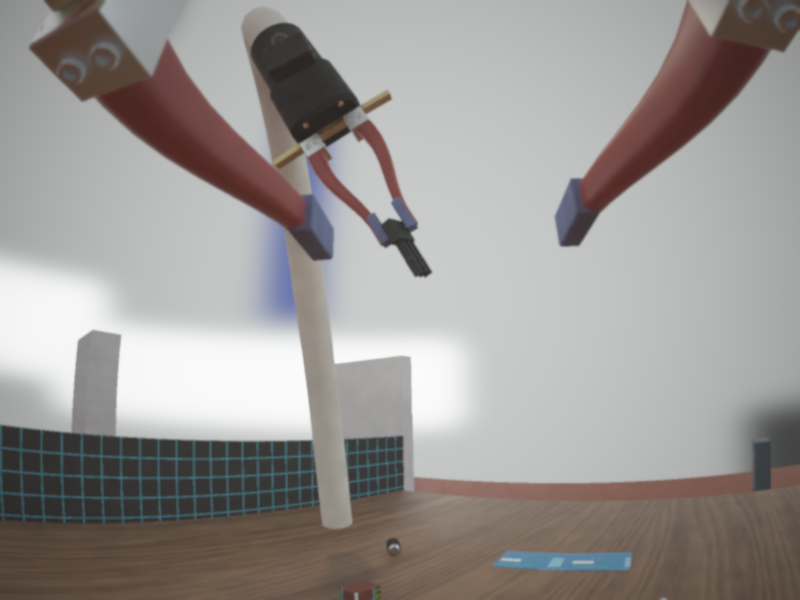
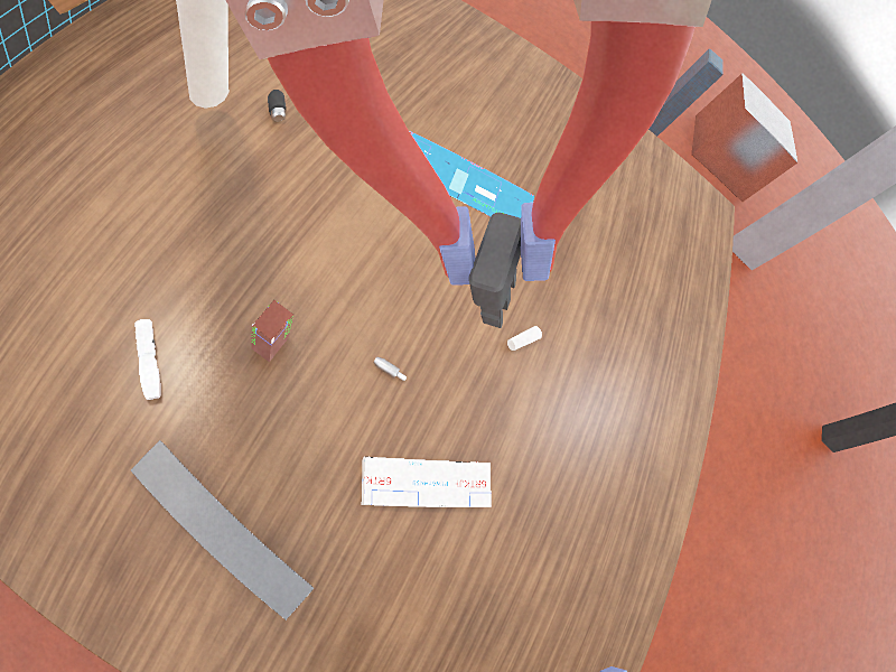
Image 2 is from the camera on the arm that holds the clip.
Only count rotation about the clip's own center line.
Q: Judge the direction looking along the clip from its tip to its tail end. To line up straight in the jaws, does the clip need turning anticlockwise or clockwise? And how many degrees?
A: Clockwise, 21°
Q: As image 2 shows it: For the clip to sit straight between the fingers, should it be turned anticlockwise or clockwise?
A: Anticlockwise
